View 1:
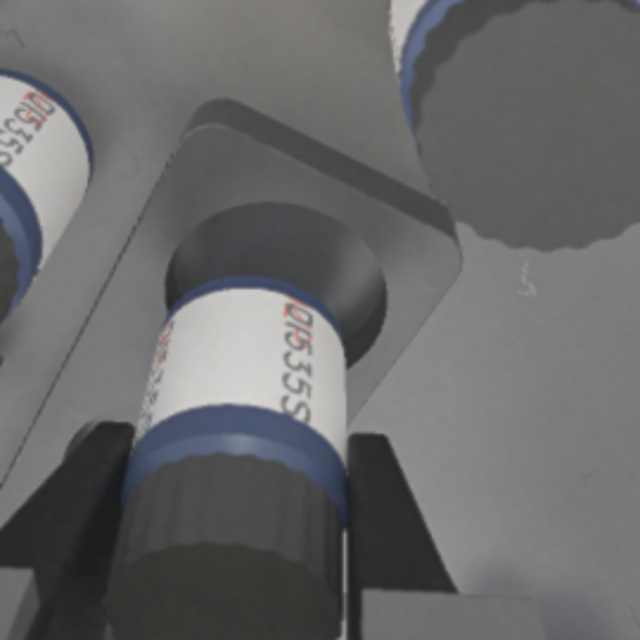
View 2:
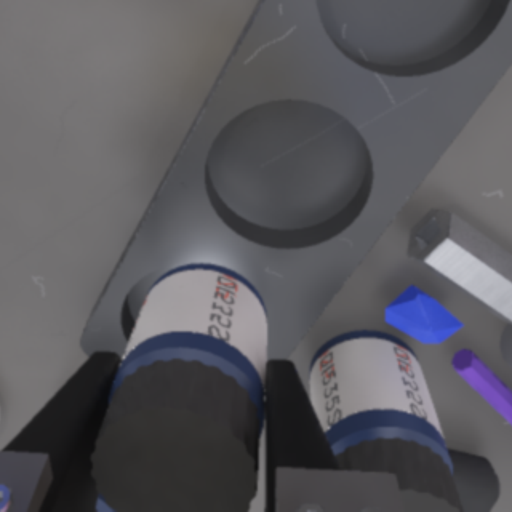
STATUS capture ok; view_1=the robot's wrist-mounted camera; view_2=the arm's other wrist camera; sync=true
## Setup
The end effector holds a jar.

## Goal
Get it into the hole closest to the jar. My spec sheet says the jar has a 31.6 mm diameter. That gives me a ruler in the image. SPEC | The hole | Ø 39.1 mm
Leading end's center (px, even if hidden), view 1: (253, 338)
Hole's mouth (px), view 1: (275, 299)
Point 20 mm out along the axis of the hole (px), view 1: (264, 380)
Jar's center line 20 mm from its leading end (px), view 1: (242, 434)
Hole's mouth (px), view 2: (193, 325)
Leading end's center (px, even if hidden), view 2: (205, 312)
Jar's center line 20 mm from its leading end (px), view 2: (194, 367)
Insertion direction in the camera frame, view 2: [0.07, -0.38, 0.92]
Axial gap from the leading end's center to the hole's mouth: 2.5 mm
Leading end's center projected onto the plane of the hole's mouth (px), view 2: (206, 306)
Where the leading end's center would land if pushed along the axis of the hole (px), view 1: (254, 329)
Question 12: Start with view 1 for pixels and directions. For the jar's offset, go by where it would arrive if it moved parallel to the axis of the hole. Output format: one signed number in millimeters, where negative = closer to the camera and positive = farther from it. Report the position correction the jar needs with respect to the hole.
-6.9
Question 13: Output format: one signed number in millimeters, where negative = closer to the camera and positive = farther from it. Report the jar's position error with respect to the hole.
6.9
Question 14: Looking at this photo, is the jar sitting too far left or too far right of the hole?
It's sitting too far left.
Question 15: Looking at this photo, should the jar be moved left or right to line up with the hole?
It should be moved right.
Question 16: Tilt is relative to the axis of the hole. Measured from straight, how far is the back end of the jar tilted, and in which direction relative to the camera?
5°, away from the camera
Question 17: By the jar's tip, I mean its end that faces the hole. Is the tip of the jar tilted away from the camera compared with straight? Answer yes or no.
no
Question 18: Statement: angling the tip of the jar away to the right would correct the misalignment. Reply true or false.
true
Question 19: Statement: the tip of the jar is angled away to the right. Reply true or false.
false
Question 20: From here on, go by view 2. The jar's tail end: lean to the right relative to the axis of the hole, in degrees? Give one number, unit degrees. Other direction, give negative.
-2
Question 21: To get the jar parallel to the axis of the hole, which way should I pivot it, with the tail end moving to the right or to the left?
Right
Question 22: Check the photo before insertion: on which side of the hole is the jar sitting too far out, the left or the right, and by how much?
The right, 2.8 mm
